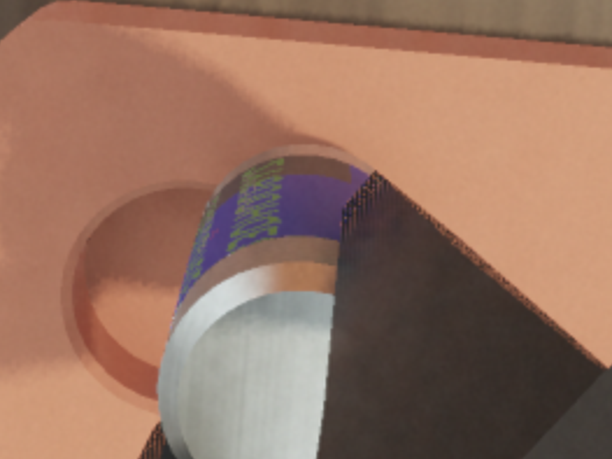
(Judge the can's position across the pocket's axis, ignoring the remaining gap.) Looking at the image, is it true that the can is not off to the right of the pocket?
No
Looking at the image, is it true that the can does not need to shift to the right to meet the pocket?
Yes
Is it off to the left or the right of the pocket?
right
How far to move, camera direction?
10.7 mm away from the camera.
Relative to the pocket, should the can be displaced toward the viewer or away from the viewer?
Away from the viewer
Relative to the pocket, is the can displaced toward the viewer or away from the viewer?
Toward the viewer
